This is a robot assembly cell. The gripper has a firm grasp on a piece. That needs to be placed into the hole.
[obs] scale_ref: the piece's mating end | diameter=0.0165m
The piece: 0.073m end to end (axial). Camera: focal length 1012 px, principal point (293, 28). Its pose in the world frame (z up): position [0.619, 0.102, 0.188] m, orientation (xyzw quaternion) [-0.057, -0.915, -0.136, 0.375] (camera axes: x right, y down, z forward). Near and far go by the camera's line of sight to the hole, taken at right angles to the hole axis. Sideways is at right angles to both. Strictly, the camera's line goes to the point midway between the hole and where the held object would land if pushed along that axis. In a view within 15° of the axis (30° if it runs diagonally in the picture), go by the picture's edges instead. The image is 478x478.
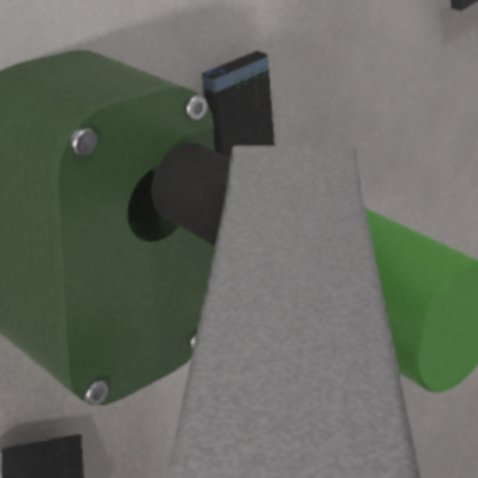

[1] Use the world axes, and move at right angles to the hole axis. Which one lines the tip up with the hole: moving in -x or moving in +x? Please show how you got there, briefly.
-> Move down in the image ≈ 6.1 mm, along [0.63, 0.78, 0.00]
Move away from the camera ≈ -0.9 mm, along [-0.78, 0.63, 0.00]
x: 6.1 × 0.63 + -0.9 × -0.78 = 4.5 mm
Final answer: +x
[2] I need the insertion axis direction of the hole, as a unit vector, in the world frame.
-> [0.00, 0.00, -1.00]
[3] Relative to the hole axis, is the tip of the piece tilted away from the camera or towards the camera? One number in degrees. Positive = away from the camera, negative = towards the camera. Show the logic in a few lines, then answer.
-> If it were straight, the piece would be seen about 44° from end-on
It's seen about 43° from end-on
Its back end leans 44 - 43 = 1° towards the camera, so its tip points away from the camera
Final answer: 1
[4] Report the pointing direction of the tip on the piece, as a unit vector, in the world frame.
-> [-0.02, -0.01, -1.00]
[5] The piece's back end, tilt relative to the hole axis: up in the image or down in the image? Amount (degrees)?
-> 1° down
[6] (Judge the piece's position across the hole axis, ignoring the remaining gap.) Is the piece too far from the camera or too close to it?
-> Too far from the camera, by 0.9 mm.
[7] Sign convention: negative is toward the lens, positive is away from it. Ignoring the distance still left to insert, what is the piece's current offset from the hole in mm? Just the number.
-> 0.9
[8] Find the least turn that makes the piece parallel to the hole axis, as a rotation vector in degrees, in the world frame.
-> [0, -1, 0]
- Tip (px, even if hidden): (178, 177)
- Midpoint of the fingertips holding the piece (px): (293, 222)
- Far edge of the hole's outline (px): (186, 215)
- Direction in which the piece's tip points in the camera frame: [-0.68, -0.22, 0.69]
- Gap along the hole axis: 0.3 mm
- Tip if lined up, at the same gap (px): (161, 203)
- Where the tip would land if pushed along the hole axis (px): (177, 177)
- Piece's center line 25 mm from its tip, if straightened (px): (260, 218)
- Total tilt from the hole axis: 1°
